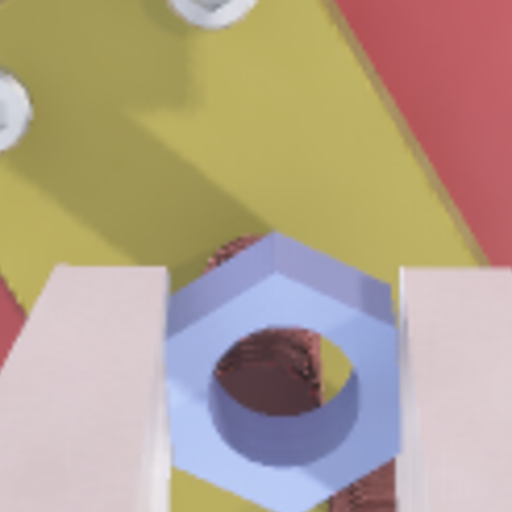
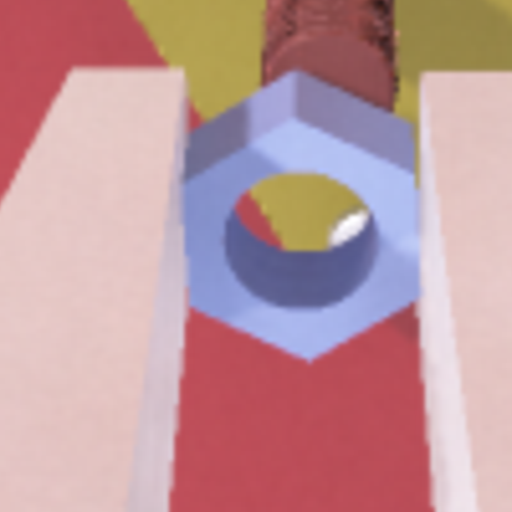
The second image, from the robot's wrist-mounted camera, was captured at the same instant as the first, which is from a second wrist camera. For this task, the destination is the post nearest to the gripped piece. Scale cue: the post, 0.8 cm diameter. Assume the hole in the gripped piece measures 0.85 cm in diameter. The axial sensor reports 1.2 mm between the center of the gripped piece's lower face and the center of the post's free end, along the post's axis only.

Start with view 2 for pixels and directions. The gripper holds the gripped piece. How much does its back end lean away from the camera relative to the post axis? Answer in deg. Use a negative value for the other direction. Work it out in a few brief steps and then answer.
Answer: If it were straight, the gripped piece would be seen about 27° from end-on
It's seen about 27° from end-on
Its back end leans 27 - 27 = 0°
Answer: 0
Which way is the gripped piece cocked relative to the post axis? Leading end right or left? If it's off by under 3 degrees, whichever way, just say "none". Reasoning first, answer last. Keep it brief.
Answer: Leading end at (303, 185)
10 mm back along its center line: (300, 269)
If it were straight, that would be at (301, 271)
The difference has a component of 1.0 px left
At about 18.67 px/mm, that's 1.0 / 18.67 = 0.1 mm
Its back end leans asin(0.1 / 10) = 1° that way, so its leading end points right
Answer: none
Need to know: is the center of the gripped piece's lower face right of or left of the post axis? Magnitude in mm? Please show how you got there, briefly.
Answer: Leading end at (303, 185), post at (328, 93)
Gap along the axis ≈ 1.2 mm
Pushed straight on, it lands at (303, 176)
Its miss has a component of 23.8 px left
Scale that way ≈ 17.44 px/mm
Offset = 23.8 / 17.44 = 1.4 mm
Answer: left, 1.4 mm
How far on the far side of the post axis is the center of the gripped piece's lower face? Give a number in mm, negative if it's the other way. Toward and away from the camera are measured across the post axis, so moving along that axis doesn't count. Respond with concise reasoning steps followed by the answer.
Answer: View 2: leading end at (303, 185), post at (328, 93)
View 1: leading end at (282, 349), post at (257, 424)
Let g be the gap along the axis, d the offset away from view 2's camera, and s the offset to the right in view 2
s ≈ -1.4 mm
In view 2 it looks 5.2 mm out along the axis: 0.42 g + 0.91 d + 0.01 s = 5.2
In view 1 it looks -4.3 mm out along the axis: 0.41 g - 0.91 d - 0.01 s = -4.3
Solving: g = 1.1 mm, d = 5.2 mm
Answer: +5.2
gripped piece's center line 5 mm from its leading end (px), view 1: (283, 384)
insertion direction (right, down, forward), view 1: [0.01, -0.25, 0.97]
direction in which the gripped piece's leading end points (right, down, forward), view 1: [0.00, -0.26, 0.97]
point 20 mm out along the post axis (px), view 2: (327, 264)
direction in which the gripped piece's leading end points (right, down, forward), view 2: [0.03, -0.31, 0.95]
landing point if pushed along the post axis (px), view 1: (282, 341)
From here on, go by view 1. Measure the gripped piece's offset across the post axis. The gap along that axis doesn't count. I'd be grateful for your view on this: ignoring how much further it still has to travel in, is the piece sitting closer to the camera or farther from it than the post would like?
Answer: closer
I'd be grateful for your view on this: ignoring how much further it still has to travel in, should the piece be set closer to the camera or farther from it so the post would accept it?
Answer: farther
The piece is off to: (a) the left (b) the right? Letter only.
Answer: b
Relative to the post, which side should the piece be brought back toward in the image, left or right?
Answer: Left
